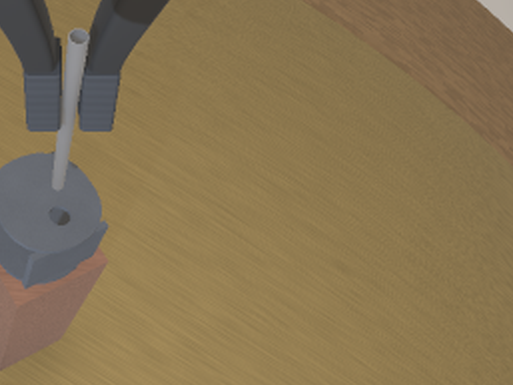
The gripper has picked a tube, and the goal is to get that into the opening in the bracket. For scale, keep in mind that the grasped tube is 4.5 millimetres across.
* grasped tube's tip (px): (57, 184)
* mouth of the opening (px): (60, 215)
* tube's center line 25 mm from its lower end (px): (61, 157)
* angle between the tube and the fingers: 11°
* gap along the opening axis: 11.9 mm
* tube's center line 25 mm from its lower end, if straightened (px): (70, 143)
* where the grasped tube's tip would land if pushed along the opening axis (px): (52, 201)
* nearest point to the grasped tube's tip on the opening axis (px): (65, 199)

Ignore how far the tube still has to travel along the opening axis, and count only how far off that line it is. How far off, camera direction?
5.2 mm too far from the camera.

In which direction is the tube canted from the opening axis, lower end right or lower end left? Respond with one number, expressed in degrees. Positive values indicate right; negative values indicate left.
3

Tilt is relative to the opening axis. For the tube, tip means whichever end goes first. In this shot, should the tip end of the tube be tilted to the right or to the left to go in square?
It should be tilted to the left.

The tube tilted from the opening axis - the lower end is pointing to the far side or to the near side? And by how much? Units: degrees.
far side, 14°

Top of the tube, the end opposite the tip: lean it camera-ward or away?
Away
